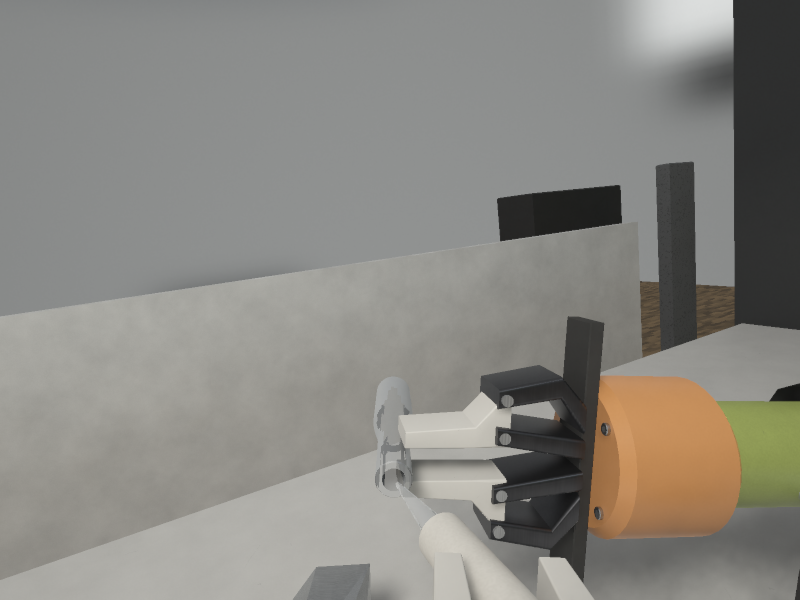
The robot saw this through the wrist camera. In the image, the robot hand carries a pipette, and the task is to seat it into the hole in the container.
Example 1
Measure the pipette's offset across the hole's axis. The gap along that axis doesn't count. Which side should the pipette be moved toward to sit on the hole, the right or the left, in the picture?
left

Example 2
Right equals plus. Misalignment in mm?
1.3 mm

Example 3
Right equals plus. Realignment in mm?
-1.3 mm

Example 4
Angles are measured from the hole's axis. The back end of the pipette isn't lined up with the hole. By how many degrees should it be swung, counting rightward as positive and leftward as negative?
-20°
